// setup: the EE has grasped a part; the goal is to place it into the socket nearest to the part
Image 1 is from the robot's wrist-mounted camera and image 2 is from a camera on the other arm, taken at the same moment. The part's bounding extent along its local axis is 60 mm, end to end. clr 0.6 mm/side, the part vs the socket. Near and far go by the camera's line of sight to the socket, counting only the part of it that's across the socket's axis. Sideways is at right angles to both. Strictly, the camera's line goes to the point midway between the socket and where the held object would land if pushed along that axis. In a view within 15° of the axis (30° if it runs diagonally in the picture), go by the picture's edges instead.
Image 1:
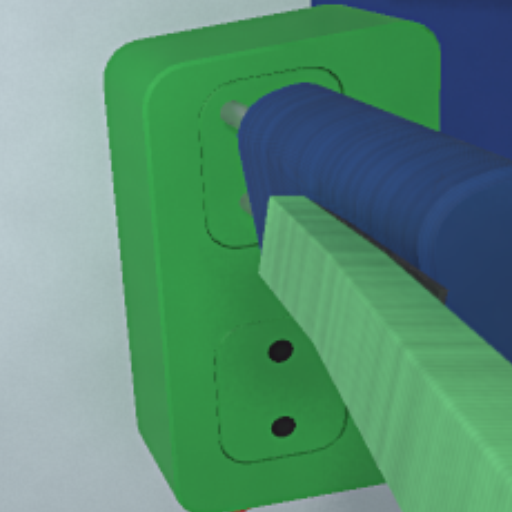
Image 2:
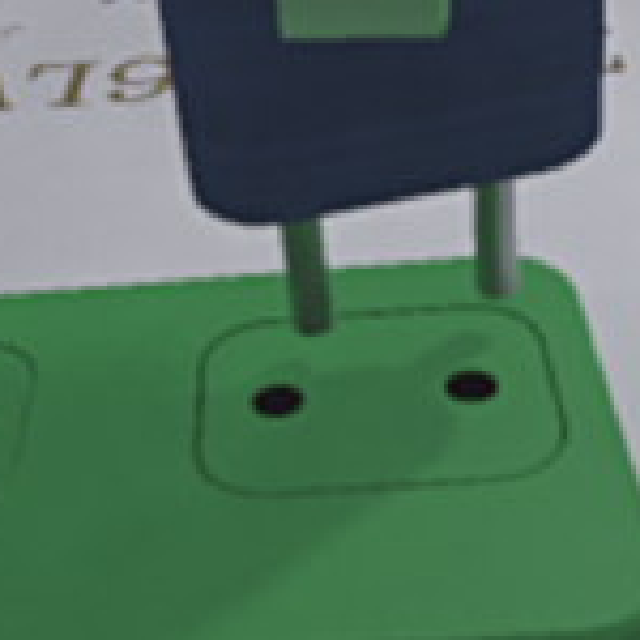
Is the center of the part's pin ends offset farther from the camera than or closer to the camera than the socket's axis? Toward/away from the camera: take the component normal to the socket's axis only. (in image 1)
closer
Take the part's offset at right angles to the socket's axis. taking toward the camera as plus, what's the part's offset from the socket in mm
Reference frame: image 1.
+8.8 mm
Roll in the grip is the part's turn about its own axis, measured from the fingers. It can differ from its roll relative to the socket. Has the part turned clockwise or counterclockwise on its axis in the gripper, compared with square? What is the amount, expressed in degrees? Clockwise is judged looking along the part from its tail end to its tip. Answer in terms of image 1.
counterclockwise, 19 degrees
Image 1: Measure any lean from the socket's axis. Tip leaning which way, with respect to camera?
Toward the camera.
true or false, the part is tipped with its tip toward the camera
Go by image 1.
true
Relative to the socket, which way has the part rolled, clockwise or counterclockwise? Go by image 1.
counterclockwise
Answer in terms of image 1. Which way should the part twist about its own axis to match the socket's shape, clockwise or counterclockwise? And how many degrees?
clockwise, 9 degrees
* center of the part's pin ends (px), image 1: (239, 156)
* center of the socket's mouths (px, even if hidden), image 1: (273, 160)
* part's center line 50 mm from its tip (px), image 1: (441, 279)
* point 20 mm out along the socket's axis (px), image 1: (333, 197)
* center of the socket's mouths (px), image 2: (374, 393)
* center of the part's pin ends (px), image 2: (405, 308)
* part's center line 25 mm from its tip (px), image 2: (388, 92)
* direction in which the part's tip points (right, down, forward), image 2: [0.13, 0.79, 0.60]
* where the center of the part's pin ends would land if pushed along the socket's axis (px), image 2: (406, 340)
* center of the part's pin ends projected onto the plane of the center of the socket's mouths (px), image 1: (229, 149)
